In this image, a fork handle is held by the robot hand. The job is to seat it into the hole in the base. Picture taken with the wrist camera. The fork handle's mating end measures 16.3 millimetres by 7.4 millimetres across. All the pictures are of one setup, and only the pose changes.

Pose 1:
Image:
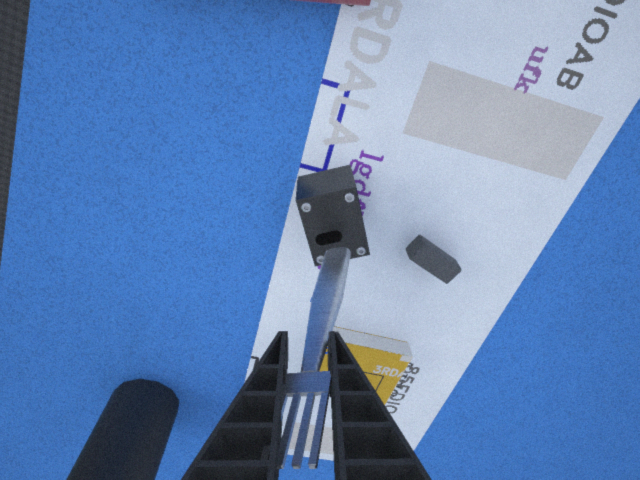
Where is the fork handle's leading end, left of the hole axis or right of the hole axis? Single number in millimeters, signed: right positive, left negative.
+5.2

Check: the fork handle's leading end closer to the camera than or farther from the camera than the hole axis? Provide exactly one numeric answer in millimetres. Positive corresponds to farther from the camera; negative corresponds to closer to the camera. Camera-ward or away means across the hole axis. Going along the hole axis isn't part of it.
+2.9

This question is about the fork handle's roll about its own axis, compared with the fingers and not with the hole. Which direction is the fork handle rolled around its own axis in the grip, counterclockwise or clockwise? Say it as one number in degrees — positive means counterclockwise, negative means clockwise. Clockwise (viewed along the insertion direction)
+15

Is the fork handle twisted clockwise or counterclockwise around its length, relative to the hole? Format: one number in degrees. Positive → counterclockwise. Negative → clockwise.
0

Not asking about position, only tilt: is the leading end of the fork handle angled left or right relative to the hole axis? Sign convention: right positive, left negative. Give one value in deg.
+10

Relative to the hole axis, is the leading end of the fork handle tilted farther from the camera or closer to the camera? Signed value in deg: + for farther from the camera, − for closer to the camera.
+3

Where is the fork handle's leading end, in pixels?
(338, 250)

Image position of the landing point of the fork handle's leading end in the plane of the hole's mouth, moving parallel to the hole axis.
(337, 241)

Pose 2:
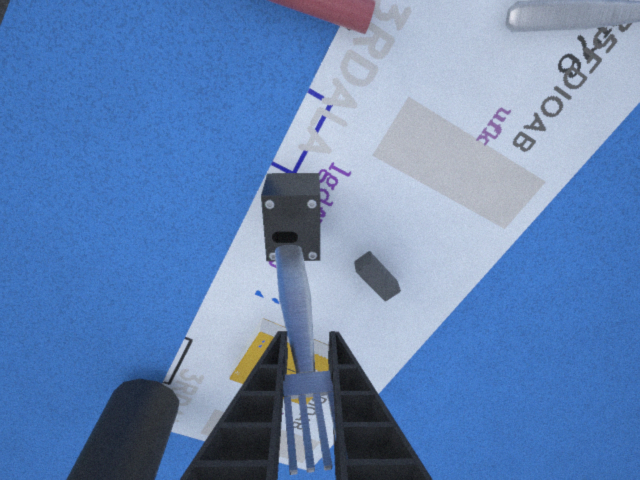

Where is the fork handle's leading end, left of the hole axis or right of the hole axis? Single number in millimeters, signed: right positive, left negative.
+2.7

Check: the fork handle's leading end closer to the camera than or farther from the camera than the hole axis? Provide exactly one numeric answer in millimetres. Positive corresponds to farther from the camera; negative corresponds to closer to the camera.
-5.6

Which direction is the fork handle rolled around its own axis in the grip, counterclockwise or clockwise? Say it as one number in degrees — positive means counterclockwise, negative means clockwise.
0

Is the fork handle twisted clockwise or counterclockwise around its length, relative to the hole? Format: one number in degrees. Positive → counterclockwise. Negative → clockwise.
-2

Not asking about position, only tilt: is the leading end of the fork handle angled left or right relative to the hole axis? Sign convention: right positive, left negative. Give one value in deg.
-7

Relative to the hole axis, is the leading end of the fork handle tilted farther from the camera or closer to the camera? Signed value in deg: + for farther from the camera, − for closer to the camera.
+2

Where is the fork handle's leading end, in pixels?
(288, 248)

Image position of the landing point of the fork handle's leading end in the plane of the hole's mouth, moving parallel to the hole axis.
(289, 230)

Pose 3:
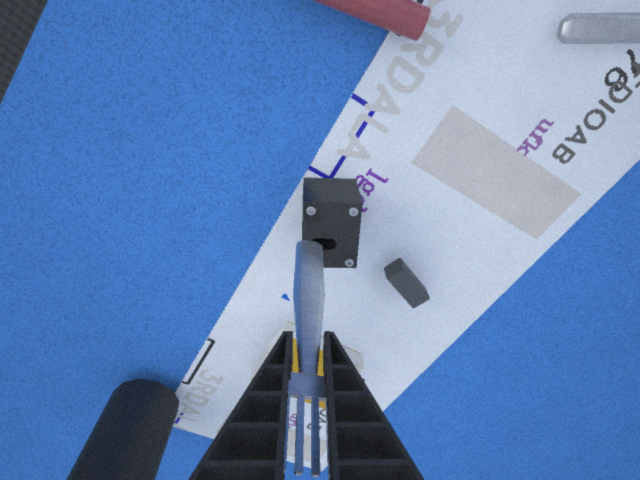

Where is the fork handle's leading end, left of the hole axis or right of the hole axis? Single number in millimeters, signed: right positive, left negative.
-8.8

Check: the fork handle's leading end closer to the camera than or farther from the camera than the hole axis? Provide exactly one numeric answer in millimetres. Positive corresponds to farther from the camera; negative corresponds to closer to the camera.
-10.2

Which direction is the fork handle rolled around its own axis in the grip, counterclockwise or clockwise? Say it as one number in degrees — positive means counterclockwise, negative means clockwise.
-11

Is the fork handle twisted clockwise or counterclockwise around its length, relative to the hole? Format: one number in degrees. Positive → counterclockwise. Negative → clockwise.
-11

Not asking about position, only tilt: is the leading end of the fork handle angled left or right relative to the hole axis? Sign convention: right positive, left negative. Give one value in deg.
0

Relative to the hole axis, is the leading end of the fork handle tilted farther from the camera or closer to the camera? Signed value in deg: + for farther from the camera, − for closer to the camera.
0

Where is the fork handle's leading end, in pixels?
(309, 243)

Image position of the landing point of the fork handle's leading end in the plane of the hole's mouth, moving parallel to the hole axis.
(309, 230)

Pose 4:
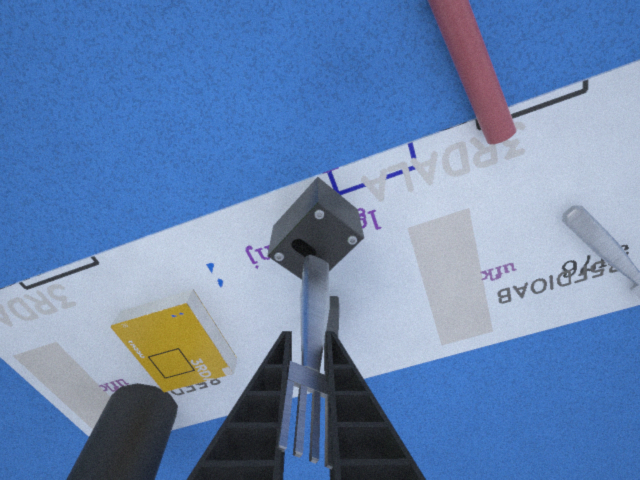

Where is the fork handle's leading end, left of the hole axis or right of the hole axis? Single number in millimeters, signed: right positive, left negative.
+8.3

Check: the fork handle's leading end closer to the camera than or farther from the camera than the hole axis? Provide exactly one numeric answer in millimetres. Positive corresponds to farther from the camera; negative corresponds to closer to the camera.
+6.7

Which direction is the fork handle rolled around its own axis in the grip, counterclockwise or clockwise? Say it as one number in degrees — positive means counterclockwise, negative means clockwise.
-25

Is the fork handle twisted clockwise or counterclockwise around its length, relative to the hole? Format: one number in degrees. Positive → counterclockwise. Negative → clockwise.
+14

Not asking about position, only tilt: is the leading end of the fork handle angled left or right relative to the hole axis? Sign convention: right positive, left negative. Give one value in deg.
+2

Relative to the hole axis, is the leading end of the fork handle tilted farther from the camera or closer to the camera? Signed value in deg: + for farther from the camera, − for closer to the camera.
+8

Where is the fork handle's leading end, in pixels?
(316, 260)

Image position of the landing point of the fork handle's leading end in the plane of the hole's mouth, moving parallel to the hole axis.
(316, 258)
